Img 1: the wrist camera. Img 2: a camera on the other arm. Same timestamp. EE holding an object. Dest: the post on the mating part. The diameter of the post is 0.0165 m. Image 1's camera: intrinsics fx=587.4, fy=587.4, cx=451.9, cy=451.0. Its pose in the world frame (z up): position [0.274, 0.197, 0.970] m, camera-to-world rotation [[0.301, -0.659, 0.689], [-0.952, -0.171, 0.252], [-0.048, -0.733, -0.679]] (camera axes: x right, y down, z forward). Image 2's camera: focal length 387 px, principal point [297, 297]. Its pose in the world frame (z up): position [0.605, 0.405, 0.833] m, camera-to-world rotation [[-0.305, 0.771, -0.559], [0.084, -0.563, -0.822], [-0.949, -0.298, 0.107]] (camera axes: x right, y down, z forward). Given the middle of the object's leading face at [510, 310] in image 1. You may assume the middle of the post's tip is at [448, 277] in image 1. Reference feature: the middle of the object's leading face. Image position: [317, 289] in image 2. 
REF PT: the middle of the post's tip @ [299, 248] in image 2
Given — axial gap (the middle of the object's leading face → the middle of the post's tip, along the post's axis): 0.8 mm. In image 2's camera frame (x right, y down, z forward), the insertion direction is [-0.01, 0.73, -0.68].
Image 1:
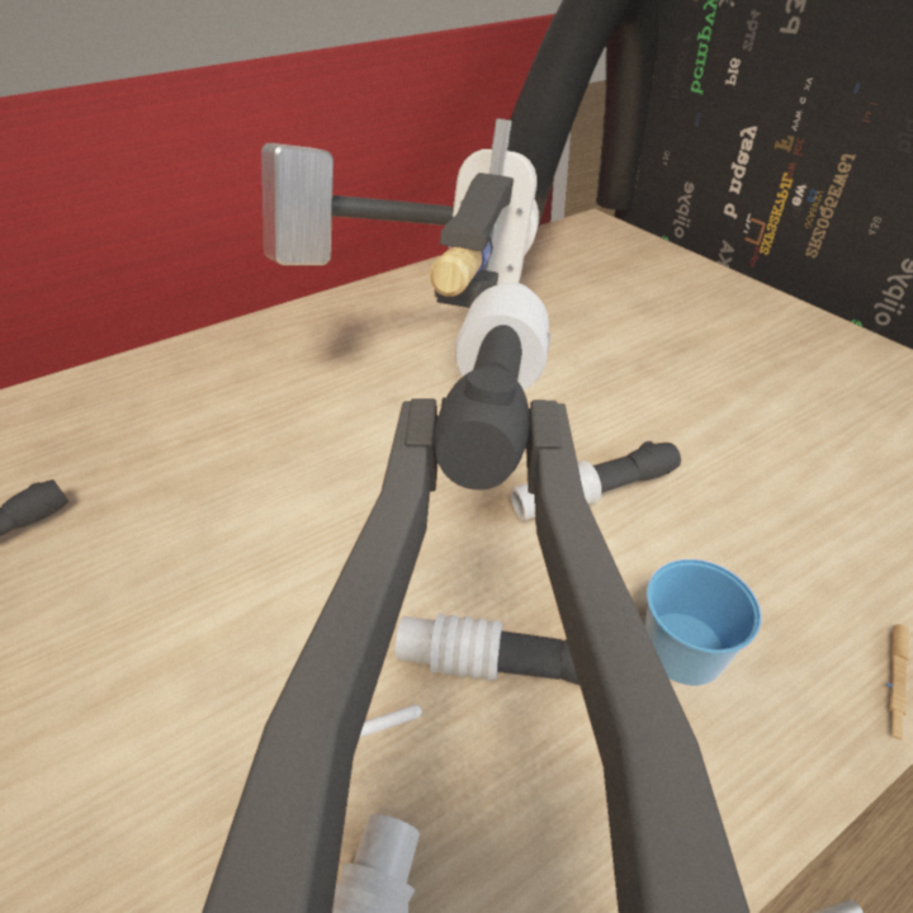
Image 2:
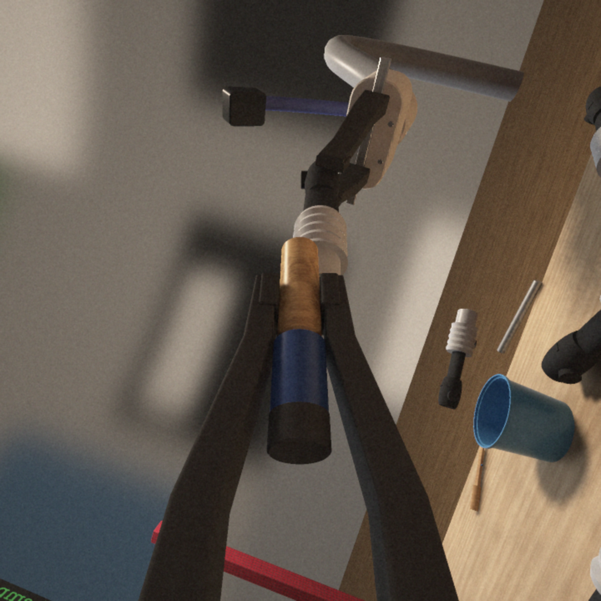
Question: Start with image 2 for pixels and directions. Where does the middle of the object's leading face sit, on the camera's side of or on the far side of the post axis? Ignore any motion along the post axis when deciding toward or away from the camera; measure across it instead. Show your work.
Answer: Image 2: leading end at [317, 289], post at [299, 248]
Image 1: leading end at [510, 310], post at [448, 277]
Let g be the gap along the axis, d the offset away from image 2's camera, and s the offset to the right in image 2
s ≈ 8.2 mm
In image 2 it looks -20.9 mm out along the axis: 0.64 g - 0.77 d + 0.03 s = -20.9
In image 1 it looks 28.0 mm across the axis (right is positive): 0.83 d + 0.56 s = 28.0
Solving: g = 0.9 mm, d = 28.2 mm
So: Far side
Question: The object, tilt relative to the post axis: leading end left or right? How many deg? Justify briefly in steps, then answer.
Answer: Leading end at [317, 289]
50 mm back along its center line: [320, 230]
If it were straight, that would be at [315, 229]
The difference has a component of 4.8 px right
At about 1.67 px/mm, that's 4.8 / 1.67 = 2.9 mm
Its back end leans asin(2.9 / 50) = 3° that way, so its leading end points left
So: Left, 3 deg
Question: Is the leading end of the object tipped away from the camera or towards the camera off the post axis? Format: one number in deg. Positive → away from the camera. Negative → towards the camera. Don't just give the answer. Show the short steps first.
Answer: Leading end at [317, 289]
50 mm back along its center line: [320, 230]
If it were straight, that would be at [315, 229]
The difference has a component of 0.9 px away from the camera
At about 1.35 px/mm, that's 0.9 / 1.35 = 0.7 mm
Its back end leans asin(0.7 / 50) = 1° that way, so its leading end points towards the camera
So: -1
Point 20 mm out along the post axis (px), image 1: [439, 286]
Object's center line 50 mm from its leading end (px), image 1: [500, 352]
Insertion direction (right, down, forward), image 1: [0.16, -0.44, 0.88]
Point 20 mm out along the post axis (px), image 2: [299, 222]
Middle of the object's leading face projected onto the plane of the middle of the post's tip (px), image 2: [317, 290]
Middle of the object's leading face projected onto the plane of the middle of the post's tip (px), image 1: [510, 310]
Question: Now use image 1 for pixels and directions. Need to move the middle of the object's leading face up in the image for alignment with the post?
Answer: Yes
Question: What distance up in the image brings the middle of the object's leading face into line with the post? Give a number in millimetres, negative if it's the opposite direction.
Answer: 12.7
